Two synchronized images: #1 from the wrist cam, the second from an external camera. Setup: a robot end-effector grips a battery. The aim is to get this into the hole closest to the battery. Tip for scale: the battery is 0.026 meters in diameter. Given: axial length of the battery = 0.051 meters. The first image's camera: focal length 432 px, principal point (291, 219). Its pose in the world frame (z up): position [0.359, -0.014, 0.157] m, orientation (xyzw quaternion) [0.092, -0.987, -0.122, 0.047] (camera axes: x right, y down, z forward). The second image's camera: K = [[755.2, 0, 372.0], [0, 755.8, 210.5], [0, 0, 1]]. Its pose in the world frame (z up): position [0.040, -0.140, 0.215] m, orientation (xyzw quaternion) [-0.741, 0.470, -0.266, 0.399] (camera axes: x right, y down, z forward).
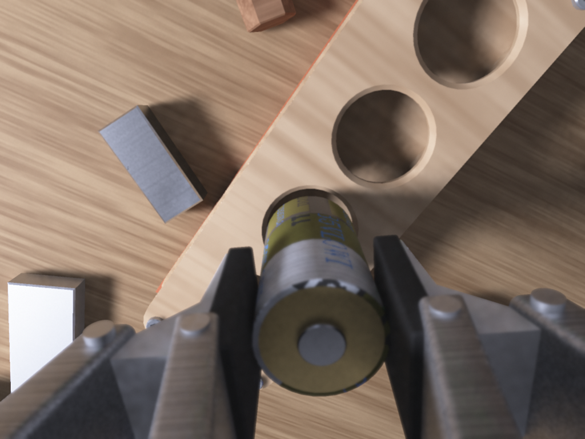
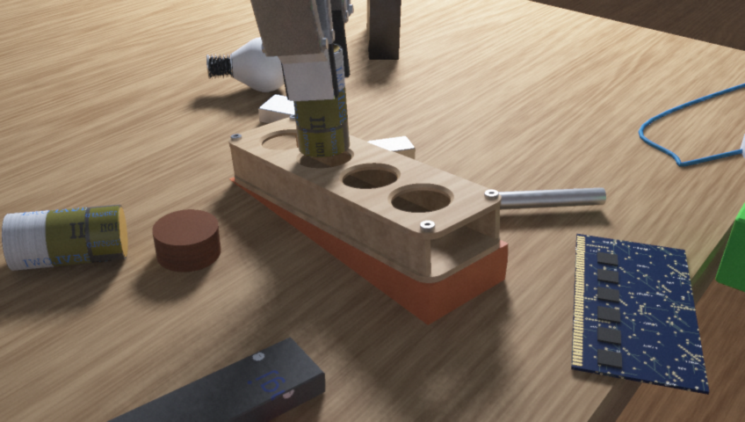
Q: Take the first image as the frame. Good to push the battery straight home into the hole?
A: Yes. It's lined up and straight, so slide it straight in.
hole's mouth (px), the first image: (309, 231)
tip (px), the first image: (310, 238)
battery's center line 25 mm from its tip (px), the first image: (314, 278)
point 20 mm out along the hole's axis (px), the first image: (312, 260)
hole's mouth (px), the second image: (325, 156)
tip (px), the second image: (324, 147)
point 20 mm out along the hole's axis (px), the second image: (321, 118)
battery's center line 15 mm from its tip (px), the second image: (321, 119)
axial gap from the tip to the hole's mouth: 4.8 mm
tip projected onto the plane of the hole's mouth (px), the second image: (325, 156)
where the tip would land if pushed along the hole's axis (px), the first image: (309, 231)
